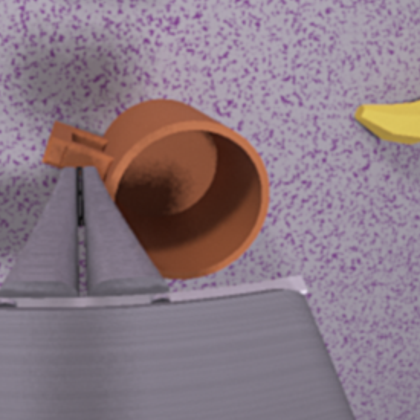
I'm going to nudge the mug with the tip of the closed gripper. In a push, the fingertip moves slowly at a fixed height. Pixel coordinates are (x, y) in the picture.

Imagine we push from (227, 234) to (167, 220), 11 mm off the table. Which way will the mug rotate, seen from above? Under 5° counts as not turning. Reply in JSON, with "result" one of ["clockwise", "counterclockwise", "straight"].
{"result": "clockwise"}
